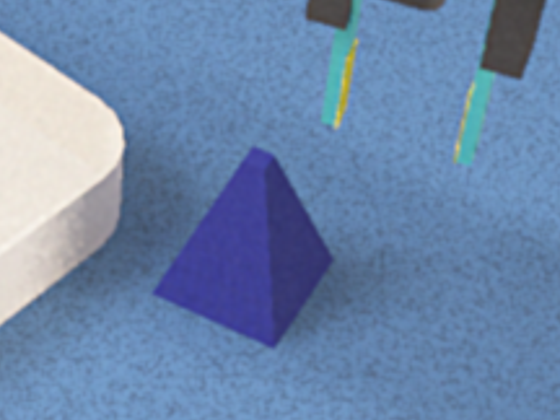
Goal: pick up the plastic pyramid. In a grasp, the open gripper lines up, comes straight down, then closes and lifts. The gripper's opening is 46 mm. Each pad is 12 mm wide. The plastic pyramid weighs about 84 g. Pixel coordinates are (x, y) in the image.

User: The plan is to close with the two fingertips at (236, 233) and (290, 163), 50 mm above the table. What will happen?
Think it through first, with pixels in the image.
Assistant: Way in: clear.
The fingers overlap it by 21 mm from their tips.
Width at the pads: 23 mm
Once gripped, the pads press on it about 20° from head-on.
Weight: about 84 g
Center of mass: (248, 242), 5 mm horizontally from the middle of where it's gripped
The pads can hold that.
Answer: It's held firmly, and lifts cleanly.
